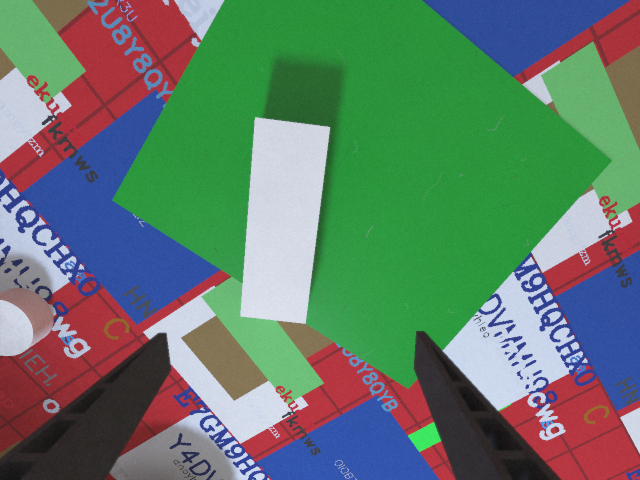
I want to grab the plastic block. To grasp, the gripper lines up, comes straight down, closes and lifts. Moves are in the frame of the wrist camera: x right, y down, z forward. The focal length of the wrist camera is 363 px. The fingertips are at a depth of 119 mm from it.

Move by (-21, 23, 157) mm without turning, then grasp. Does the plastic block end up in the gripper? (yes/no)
no

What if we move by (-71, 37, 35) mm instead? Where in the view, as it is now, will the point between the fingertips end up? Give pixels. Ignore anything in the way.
(131, 413)

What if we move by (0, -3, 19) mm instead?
(295, 326)

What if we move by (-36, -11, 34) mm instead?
(212, 300)

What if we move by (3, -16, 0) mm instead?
(299, 301)

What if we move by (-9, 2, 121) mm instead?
(292, 298)

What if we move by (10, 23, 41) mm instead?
(321, 373)

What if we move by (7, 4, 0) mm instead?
(313, 361)

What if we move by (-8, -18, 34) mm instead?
(278, 284)
